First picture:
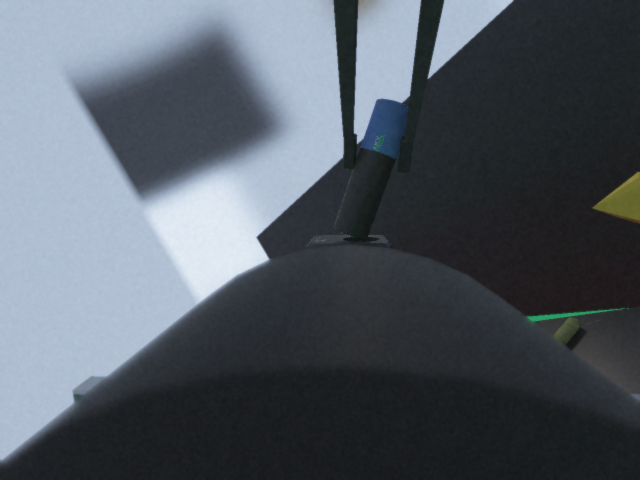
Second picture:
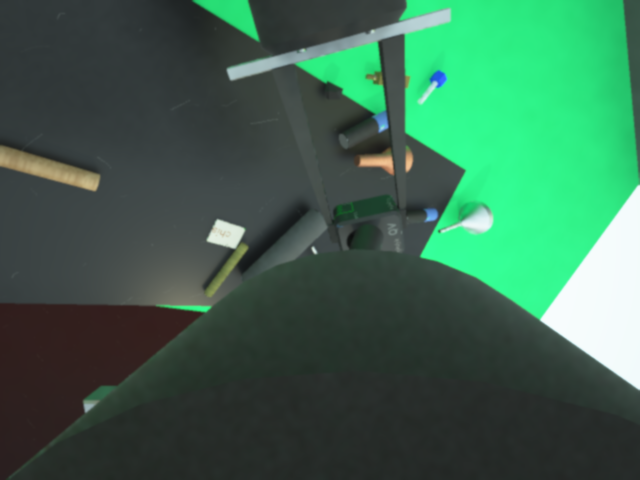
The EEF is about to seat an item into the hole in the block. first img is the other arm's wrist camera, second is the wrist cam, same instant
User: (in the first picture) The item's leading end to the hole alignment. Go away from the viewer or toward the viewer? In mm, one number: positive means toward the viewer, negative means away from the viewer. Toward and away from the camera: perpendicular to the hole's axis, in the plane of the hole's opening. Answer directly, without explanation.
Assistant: -5

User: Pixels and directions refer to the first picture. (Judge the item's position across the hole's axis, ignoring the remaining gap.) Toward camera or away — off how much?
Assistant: 5 mm toward the camera.

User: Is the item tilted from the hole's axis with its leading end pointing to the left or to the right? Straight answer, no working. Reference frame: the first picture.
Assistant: left

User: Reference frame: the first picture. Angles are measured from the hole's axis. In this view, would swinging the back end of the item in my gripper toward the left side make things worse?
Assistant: No

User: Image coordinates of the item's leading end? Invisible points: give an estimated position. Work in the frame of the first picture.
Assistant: (350, 233)

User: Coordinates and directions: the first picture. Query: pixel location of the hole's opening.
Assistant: (361, 239)

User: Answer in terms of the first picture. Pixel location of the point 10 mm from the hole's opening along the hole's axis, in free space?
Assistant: (361, 220)

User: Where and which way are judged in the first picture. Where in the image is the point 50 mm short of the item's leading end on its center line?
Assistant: (383, 137)

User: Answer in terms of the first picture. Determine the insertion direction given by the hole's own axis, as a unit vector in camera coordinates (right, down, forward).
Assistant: [0.02, 0.99, 0.14]

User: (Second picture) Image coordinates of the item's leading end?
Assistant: (369, 236)

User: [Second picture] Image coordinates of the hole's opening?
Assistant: (360, 240)

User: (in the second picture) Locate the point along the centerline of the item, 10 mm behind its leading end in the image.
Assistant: (366, 245)

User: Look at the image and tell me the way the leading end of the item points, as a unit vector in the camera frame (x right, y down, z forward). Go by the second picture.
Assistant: [0.30, -0.57, 0.76]

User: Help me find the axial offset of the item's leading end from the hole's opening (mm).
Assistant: 4 mm

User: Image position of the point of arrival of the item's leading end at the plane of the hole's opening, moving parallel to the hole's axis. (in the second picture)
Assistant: (368, 232)

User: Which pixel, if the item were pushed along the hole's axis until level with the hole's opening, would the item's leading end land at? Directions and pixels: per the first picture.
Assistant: (350, 240)
